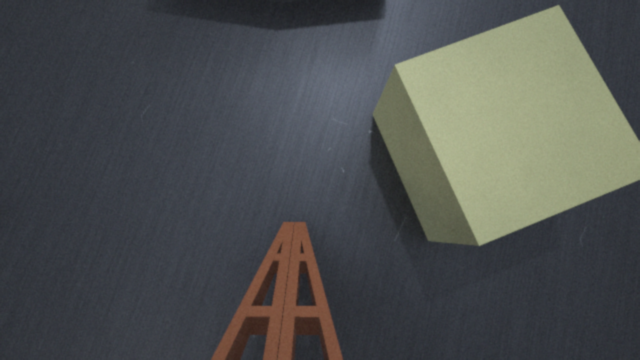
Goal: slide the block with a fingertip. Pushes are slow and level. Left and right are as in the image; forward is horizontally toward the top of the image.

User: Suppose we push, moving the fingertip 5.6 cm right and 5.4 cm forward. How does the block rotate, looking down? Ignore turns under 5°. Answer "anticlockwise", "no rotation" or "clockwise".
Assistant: clockwise
